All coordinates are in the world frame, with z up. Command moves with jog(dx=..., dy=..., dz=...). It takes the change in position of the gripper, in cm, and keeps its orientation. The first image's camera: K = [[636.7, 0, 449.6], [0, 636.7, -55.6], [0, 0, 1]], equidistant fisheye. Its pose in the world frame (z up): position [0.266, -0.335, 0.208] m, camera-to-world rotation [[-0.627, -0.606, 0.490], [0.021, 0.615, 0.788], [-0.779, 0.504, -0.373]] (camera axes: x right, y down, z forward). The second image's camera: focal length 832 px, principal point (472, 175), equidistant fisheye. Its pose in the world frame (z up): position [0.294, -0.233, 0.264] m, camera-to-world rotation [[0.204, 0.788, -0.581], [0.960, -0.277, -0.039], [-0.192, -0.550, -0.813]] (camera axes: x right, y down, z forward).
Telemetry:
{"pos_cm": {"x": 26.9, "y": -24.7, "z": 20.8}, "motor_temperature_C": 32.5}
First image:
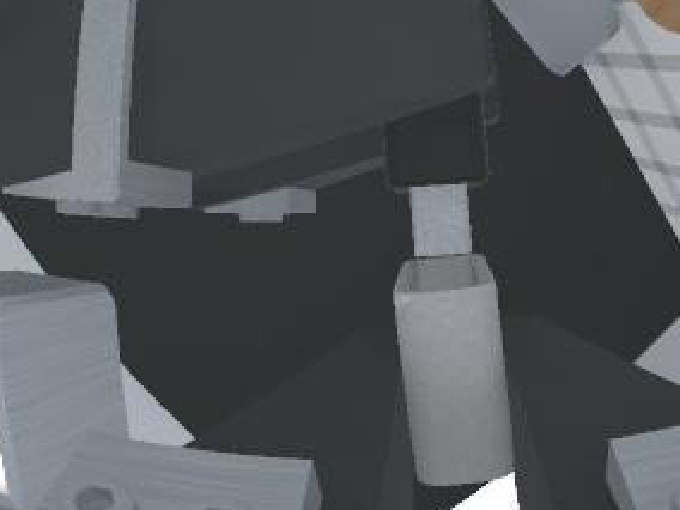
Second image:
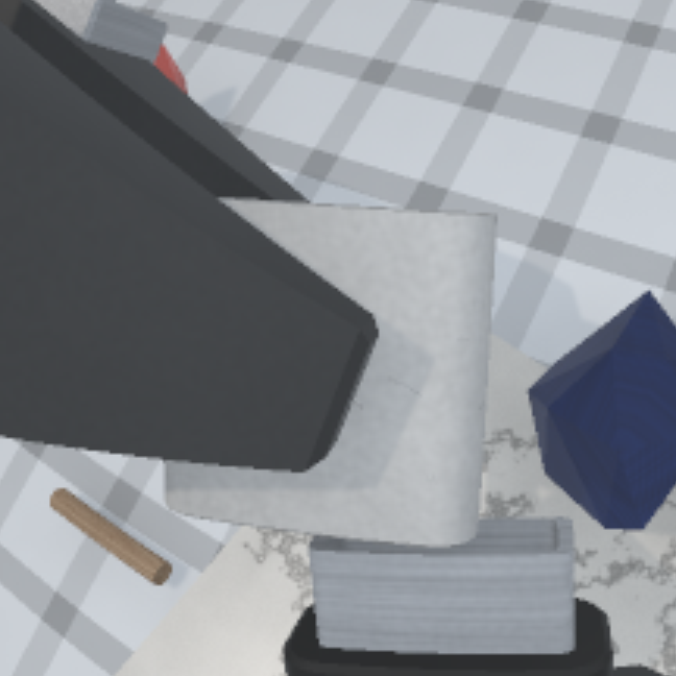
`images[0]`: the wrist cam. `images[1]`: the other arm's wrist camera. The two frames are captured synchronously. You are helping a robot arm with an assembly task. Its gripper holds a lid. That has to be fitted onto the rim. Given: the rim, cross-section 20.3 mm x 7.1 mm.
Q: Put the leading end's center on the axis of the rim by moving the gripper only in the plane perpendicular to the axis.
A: jog(dx=0.2, dy=0.9, dz=-0.1)
